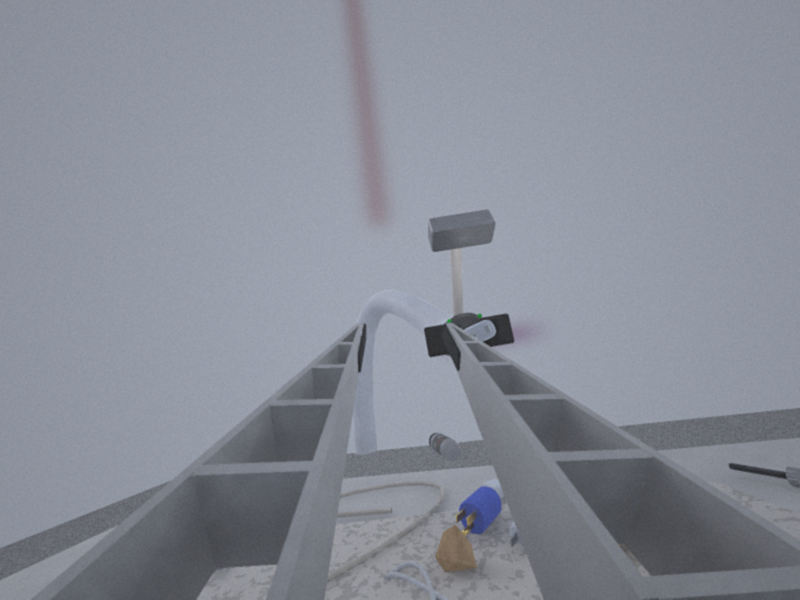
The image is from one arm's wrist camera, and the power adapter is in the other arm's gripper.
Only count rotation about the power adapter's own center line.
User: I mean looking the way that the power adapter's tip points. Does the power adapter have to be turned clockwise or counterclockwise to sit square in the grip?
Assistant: counterclockwise
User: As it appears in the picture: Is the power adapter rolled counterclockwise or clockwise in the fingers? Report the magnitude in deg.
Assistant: 15° counterclockwise
